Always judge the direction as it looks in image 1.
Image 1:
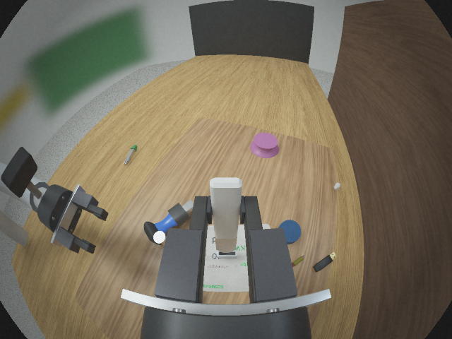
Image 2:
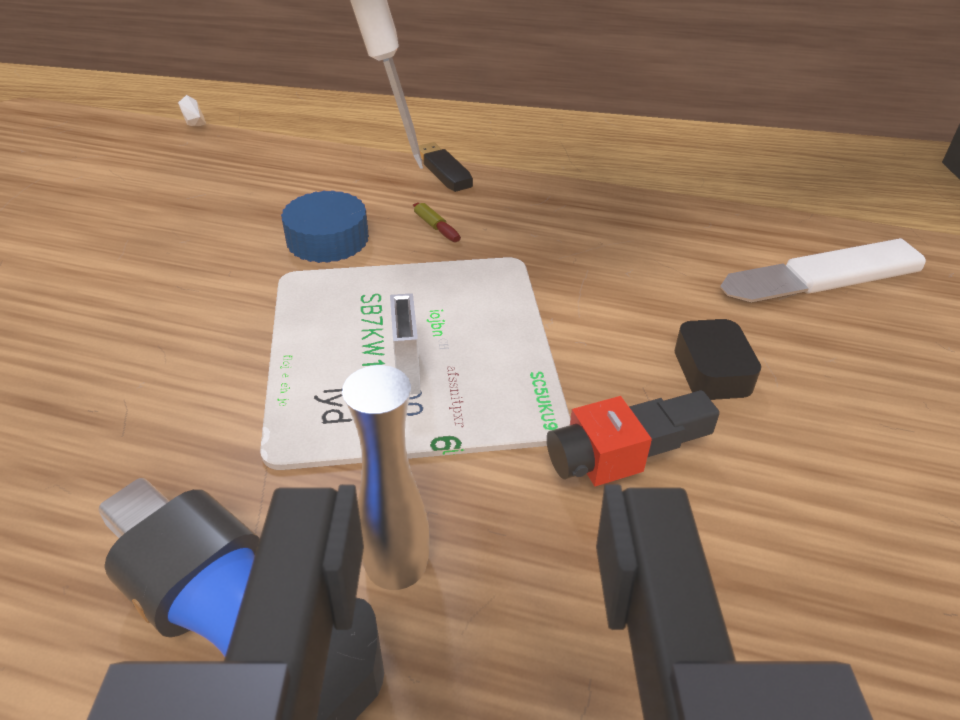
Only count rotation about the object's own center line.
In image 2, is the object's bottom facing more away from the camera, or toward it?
Away
